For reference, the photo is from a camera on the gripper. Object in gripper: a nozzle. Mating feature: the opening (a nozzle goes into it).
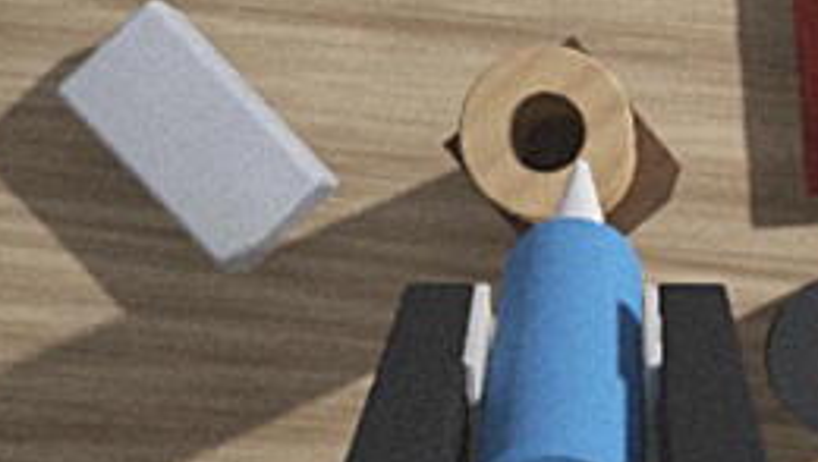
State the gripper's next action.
Swing the nozzle's top 26.1 degrees toward the top of the picture, pivoting on its tip. Shift the nozzle 5.2 mm to the left and 5.4 mm toward the top of the picture. Then guide it straight in.
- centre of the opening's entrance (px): (545, 132)
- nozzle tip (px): (580, 167)
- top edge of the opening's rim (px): (545, 91)
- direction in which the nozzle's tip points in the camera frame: [0.01, -0.47, 0.89]

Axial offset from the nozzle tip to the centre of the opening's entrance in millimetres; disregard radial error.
Can't tell exactly when looking along the axis: roughly 0 to 18 mm. A side view would help.
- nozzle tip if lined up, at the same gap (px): (542, 127)
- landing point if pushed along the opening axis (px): (582, 171)
